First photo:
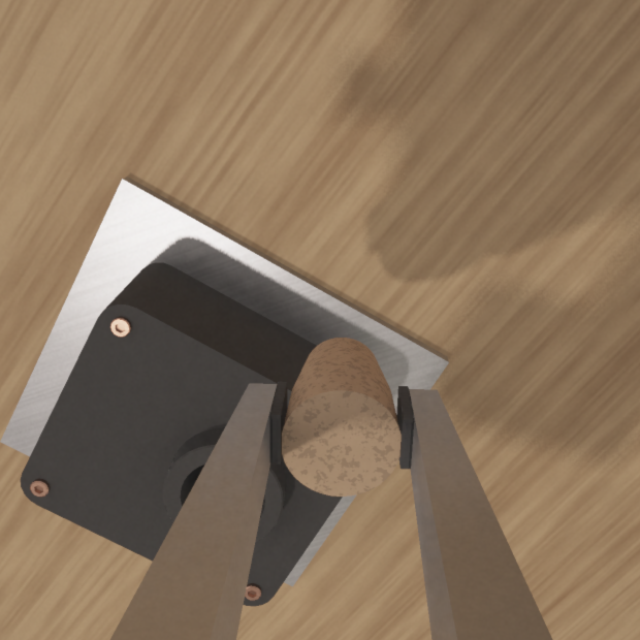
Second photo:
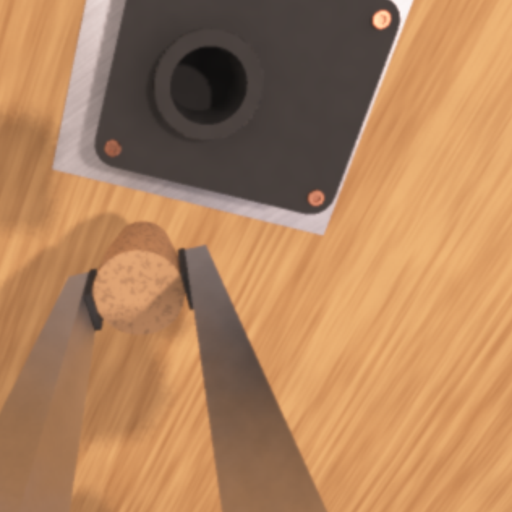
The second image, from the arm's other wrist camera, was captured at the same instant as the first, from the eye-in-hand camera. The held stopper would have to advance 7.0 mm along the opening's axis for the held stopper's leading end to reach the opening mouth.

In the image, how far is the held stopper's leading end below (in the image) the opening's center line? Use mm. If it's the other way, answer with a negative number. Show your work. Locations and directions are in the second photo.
Tip at (143, 247), opening at (208, 86)
Gap along the axis ≈ 7.0 mm
Pushed straight in, it lands at (143, 239)
Its miss has a component of 153.2 px toward the bottom of the picture
Scale that way ≈ 3.69 px/mm
Offset = 153.2 / 3.69 = 41.5 mm
=> 41.5
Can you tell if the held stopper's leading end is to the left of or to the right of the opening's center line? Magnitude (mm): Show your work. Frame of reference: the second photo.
Tip at (143, 247), opening at (208, 86)
Gap along the axis ≈ 7.0 mm
Pushed straight in, it lands at (143, 239)
Its miss has a component of 59.8 px to the left
Scale that way ≈ 3.76 px/mm
Offset = 59.8 / 3.76 = 15.9 mm
=> Left, 15.9 mm
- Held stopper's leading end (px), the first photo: (341, 371)
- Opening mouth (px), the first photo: (222, 499)
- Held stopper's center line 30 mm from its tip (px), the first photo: (341, 445)
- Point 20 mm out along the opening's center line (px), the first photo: (207, 552)
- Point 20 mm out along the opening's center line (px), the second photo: (216, 94)
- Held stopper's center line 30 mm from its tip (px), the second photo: (138, 293)
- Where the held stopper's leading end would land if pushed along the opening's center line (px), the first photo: (342, 358)
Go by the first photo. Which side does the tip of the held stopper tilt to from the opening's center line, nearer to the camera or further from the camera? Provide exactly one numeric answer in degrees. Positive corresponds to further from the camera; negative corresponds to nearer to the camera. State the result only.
-1
